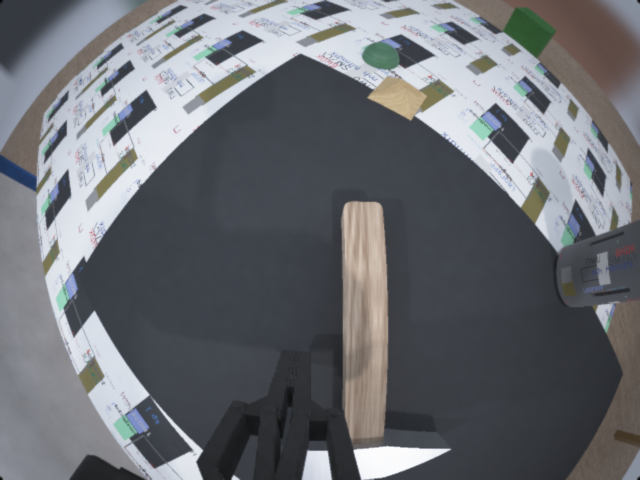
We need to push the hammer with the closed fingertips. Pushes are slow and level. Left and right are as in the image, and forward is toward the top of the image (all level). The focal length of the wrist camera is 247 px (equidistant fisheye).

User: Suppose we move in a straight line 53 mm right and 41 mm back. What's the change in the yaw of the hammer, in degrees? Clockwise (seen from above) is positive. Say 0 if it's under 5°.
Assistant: 35
